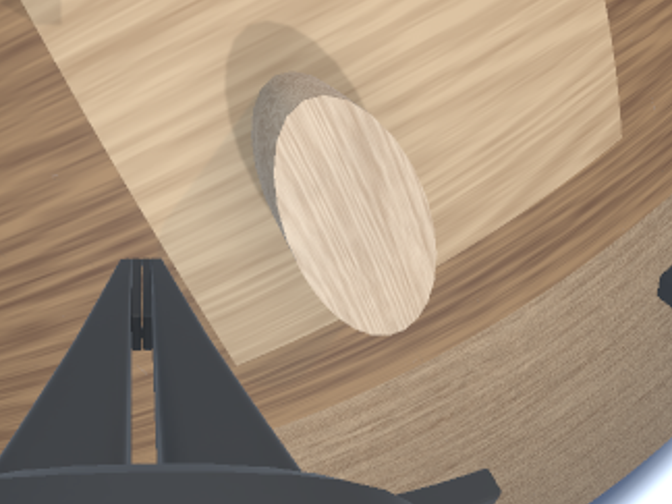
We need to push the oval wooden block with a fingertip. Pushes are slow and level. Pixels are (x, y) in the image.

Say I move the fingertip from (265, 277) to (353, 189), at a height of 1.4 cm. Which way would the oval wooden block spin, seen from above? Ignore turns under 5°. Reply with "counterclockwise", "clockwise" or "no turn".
no turn
